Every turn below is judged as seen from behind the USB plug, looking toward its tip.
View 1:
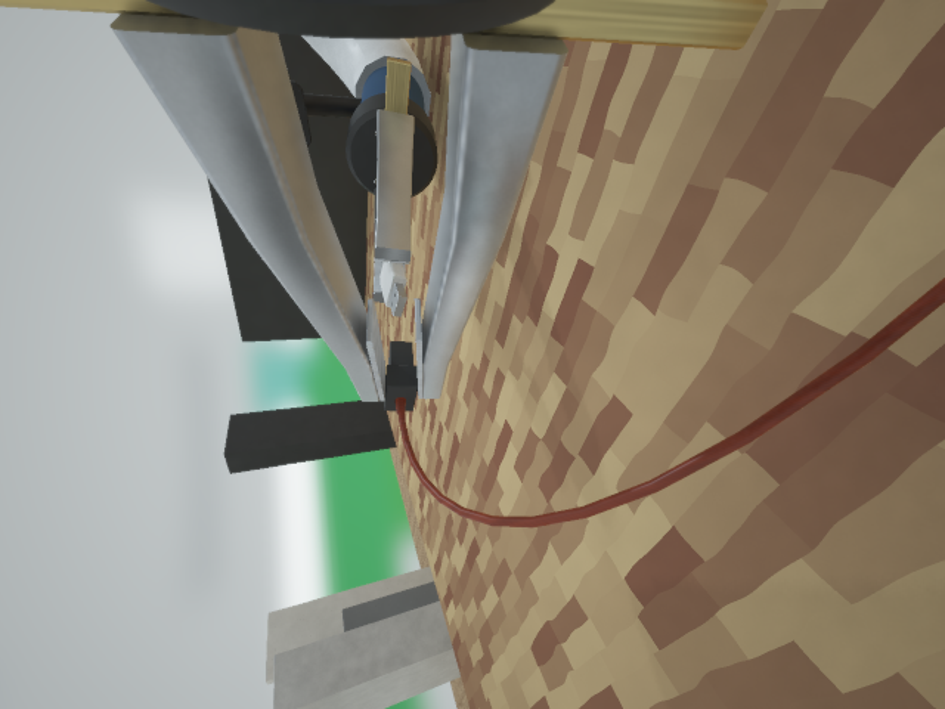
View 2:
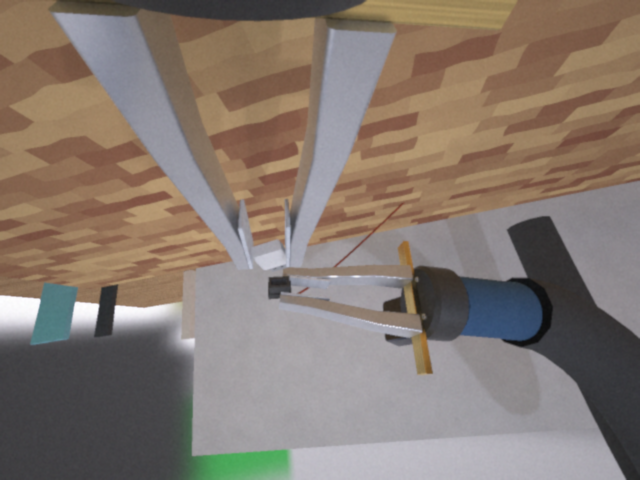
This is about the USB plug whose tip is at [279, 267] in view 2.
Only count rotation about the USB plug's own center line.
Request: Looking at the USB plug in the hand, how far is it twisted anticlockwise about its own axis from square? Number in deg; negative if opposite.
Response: 12
